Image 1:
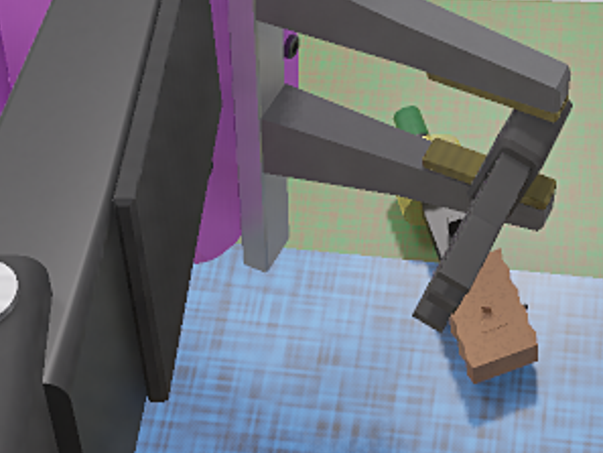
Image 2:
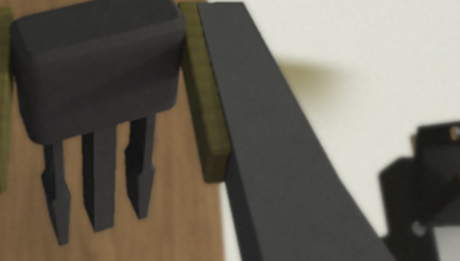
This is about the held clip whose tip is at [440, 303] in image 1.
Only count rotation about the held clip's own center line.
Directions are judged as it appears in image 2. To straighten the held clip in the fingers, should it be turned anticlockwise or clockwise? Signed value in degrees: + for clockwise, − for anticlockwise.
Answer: 17

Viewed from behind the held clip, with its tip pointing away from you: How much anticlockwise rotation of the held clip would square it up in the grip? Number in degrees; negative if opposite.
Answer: -17

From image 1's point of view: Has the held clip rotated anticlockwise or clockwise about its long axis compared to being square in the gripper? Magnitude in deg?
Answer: 17° clockwise

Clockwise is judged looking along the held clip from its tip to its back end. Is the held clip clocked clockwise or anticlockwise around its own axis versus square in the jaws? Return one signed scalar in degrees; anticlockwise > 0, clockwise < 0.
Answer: -17
